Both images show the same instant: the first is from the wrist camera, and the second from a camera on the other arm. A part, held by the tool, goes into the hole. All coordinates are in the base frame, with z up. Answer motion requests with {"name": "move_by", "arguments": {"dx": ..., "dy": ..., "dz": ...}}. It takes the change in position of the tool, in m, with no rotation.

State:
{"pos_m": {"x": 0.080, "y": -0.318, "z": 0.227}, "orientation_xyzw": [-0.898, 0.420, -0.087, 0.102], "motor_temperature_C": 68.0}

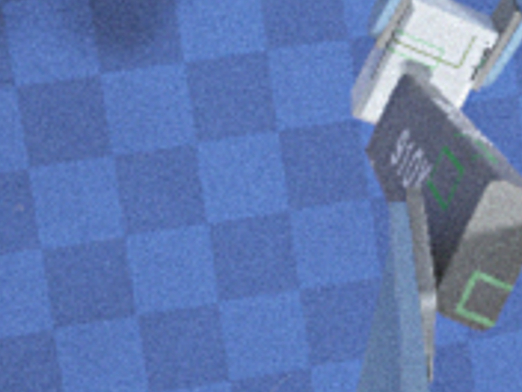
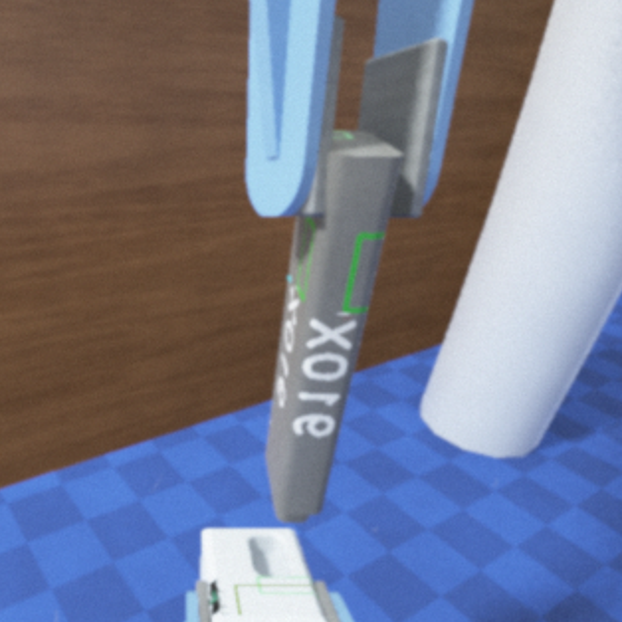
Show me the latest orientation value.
[-0.898, 0.420, -0.087, 0.102]

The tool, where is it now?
{"x": 0.080, "y": -0.318, "z": 0.227}
